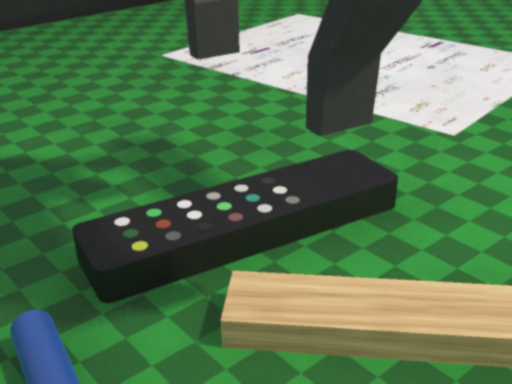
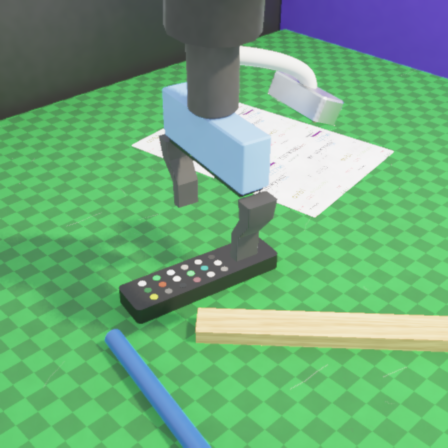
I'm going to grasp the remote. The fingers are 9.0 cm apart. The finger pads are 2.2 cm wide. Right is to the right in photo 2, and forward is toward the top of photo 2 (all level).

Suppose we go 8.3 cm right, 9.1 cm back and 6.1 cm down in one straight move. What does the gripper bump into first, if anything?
Nothing
